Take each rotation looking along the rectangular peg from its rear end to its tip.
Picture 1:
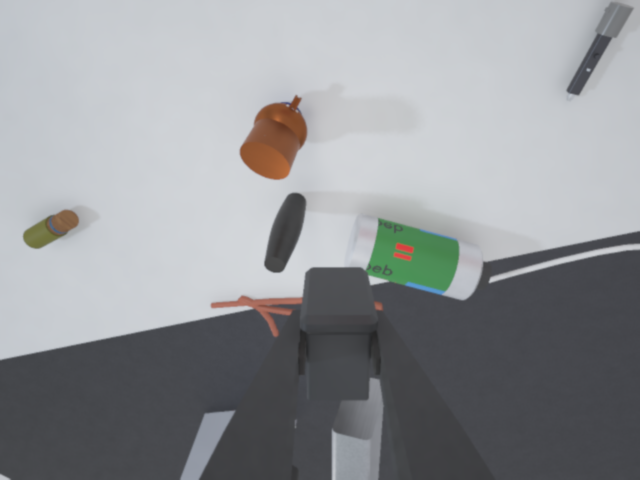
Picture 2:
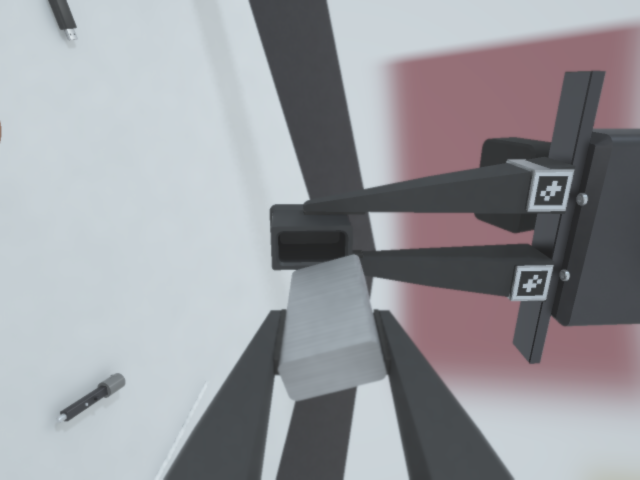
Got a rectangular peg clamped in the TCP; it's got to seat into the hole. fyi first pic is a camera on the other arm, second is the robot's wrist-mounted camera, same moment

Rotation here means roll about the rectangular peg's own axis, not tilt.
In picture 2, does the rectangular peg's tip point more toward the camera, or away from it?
Away
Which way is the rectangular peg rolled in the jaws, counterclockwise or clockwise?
Counterclockwise
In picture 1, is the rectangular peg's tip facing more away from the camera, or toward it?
Toward
